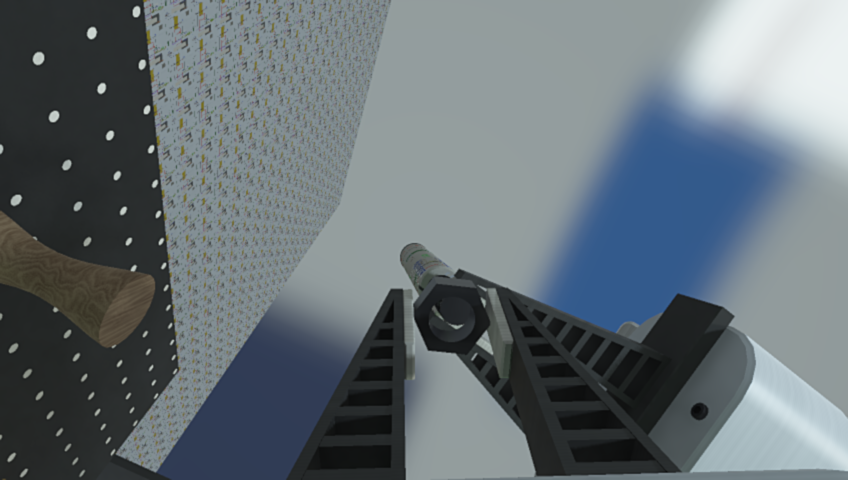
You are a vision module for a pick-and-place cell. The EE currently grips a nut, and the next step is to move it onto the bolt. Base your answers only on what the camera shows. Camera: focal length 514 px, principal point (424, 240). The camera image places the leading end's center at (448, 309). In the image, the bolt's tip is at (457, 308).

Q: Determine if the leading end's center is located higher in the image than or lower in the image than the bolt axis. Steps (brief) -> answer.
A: Leading end at (448, 309), bolt at (457, 308)
Gap along the axis ≈ 13.7 mm
Pushed straight on, it lands at (440, 299)
Its miss has a component of 9.5 px up in the image
Scale that way ≈ 3.61 px/mm
Offset = 9.5 / 3.61 = 2.6 mm
=> Higher
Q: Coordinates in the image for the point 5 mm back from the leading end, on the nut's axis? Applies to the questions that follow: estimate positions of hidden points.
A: (450, 315)
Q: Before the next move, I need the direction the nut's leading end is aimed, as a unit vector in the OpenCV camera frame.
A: [-0.05, -0.13, 0.99]
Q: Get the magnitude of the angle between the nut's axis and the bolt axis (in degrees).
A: 5
